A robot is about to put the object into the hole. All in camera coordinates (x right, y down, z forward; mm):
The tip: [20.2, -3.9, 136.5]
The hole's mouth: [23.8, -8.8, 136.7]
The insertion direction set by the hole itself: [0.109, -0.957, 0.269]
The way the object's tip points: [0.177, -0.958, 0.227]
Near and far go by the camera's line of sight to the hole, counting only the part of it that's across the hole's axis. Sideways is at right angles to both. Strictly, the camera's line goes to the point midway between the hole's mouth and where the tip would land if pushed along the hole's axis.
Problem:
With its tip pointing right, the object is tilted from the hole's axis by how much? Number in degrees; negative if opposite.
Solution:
4.2
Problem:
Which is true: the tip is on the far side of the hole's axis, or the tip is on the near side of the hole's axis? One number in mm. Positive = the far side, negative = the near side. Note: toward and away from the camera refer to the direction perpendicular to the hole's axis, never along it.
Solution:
1
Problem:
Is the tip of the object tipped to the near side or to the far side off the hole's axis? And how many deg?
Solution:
near side, 1.8°
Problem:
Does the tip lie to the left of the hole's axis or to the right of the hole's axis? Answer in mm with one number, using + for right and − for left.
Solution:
-3
